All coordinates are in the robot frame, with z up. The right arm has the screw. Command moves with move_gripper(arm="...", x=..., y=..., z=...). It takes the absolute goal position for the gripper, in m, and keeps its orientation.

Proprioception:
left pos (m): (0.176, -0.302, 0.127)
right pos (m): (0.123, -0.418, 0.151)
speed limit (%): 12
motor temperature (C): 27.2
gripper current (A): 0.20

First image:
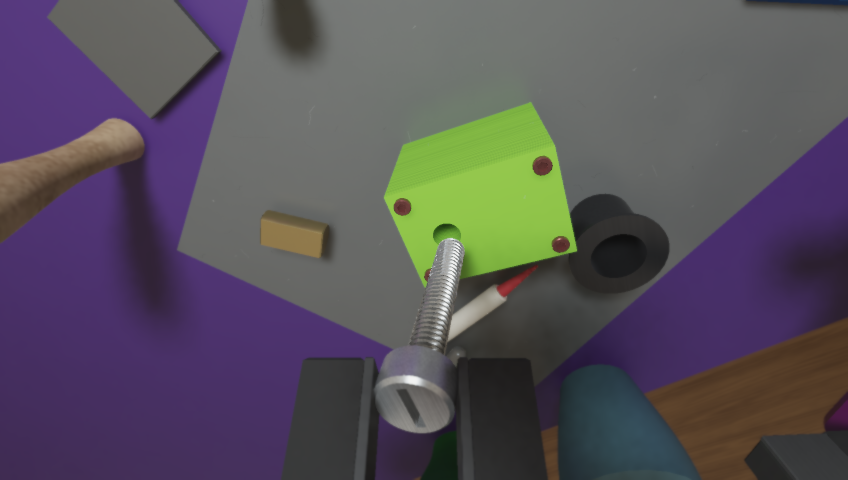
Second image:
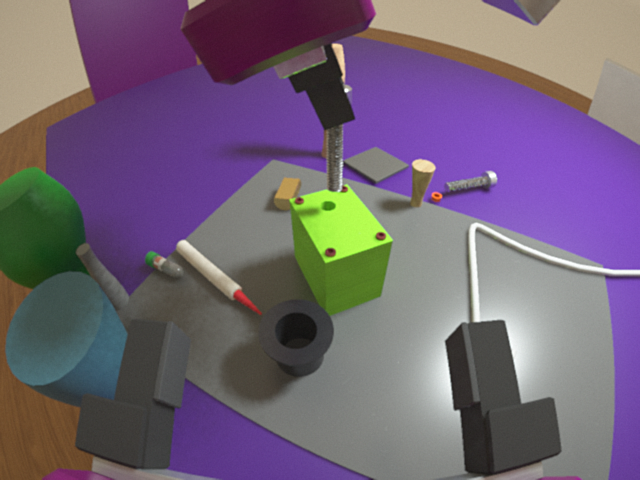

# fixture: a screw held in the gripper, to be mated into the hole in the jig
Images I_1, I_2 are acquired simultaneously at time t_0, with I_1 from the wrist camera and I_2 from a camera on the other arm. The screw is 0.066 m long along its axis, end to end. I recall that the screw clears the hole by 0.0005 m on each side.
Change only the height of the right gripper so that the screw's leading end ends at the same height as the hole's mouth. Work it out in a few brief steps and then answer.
Now at (0.123, -0.418, 0.151)
Move by (0.000, 0.000, -0.015)
x: 0.123 + 0.000 = 0.123
y: -0.418 + 0.000 = -0.418
z: 0.151 - 0.015 = 0.136
=> move_gripper(arm="right", x=0.123, y=-0.418, z=0.136)
